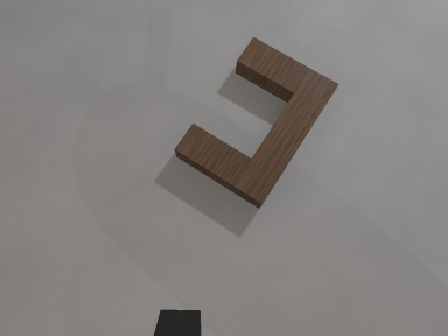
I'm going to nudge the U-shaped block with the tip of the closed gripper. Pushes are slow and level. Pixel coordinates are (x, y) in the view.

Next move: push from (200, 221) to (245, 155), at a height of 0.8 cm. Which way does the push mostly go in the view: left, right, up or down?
up

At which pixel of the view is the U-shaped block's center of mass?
(264, 126)

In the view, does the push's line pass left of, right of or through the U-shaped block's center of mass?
Through it

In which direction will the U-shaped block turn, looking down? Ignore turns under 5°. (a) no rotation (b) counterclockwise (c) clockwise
a
